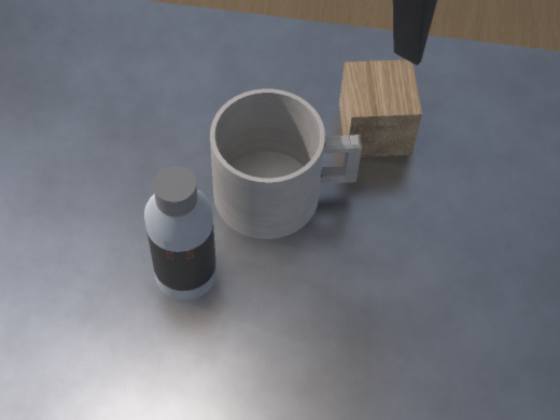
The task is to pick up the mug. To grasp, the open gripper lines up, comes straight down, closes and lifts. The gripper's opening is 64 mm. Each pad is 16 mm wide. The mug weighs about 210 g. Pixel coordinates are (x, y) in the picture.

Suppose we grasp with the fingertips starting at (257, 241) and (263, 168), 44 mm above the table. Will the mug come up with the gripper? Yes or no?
Yes
